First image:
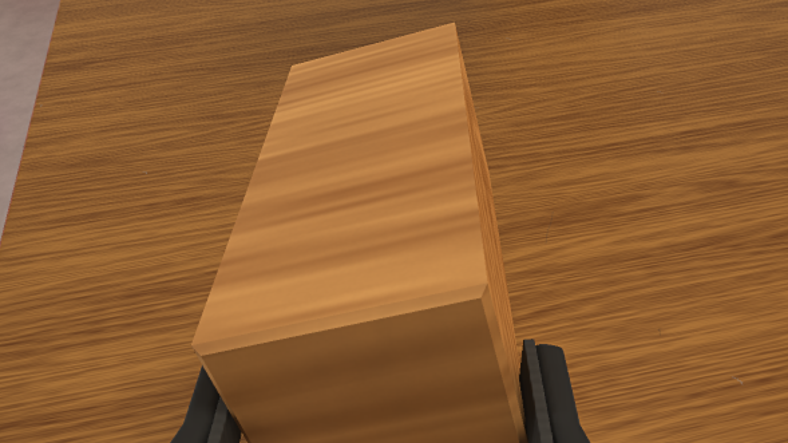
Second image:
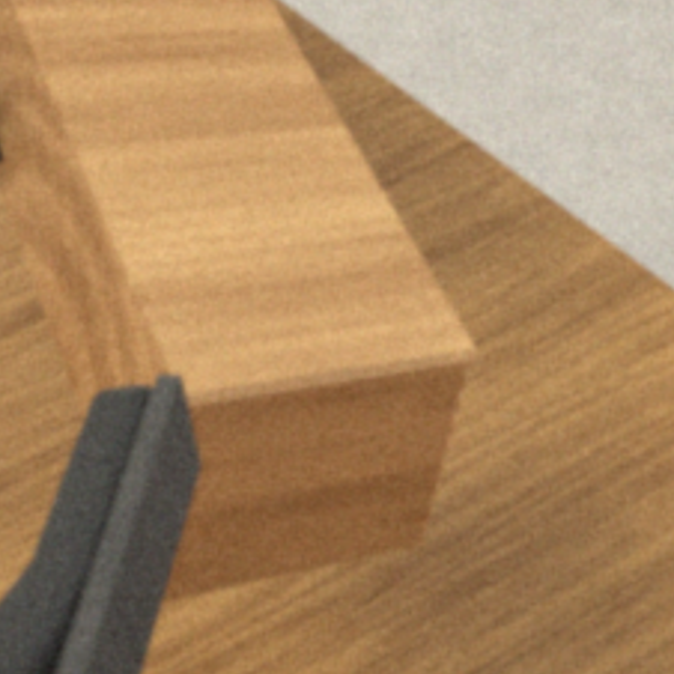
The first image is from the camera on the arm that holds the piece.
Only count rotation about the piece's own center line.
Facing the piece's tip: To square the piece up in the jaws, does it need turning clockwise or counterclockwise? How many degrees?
Counterclockwise, 15°
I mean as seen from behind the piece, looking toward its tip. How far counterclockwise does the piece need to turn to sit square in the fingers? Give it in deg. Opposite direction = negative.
-15
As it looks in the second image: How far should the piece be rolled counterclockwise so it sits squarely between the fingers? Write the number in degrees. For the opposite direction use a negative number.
15
